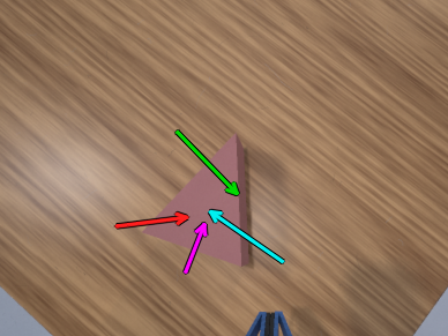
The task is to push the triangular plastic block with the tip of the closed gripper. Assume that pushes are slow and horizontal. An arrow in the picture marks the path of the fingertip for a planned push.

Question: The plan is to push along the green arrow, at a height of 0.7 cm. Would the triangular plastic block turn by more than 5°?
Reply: Yes.
